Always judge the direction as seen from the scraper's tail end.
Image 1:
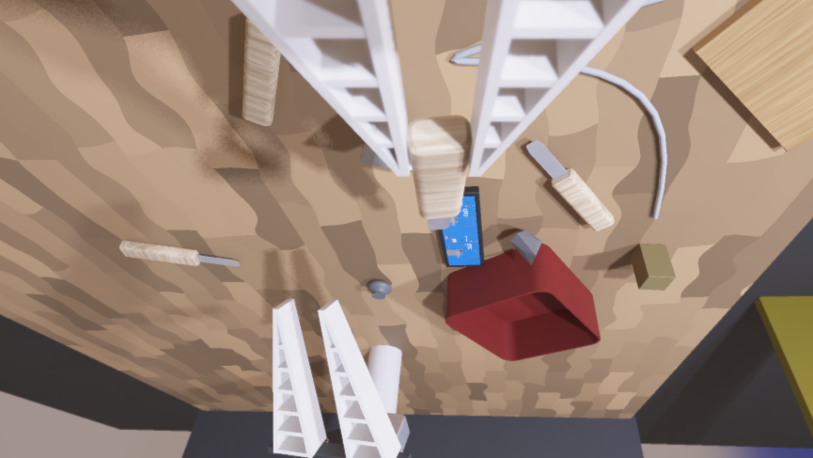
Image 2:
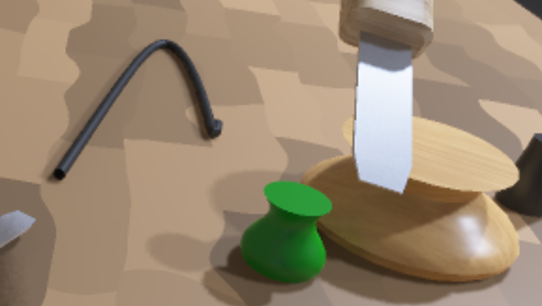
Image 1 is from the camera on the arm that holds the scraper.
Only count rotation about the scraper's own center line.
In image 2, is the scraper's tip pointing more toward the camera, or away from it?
Toward
